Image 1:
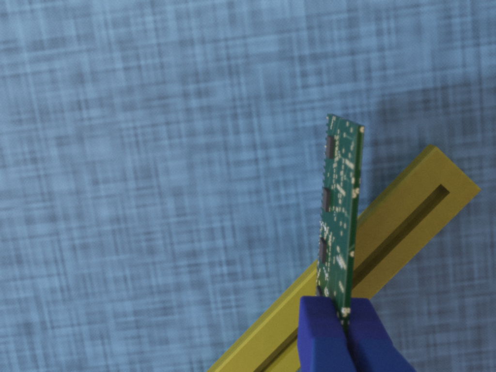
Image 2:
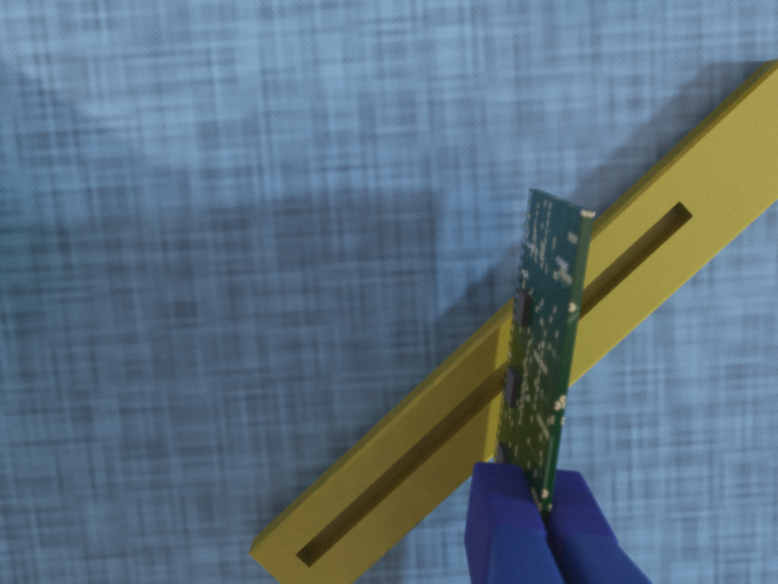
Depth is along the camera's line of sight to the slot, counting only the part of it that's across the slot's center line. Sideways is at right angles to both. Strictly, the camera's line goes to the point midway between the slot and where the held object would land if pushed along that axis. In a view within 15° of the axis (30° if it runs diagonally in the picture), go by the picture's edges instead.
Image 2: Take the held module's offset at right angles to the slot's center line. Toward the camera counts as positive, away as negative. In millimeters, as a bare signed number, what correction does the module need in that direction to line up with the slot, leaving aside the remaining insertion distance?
10
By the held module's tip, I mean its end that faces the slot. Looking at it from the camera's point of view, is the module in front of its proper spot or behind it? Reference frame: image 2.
behind
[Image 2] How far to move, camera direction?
10 mm toward the camera.
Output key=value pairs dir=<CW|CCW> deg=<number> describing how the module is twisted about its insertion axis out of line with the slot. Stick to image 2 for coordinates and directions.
dir=CCW deg=40
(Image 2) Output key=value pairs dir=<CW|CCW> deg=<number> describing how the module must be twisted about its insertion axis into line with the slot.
dir=CW deg=40
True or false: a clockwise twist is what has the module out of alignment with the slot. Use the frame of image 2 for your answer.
False
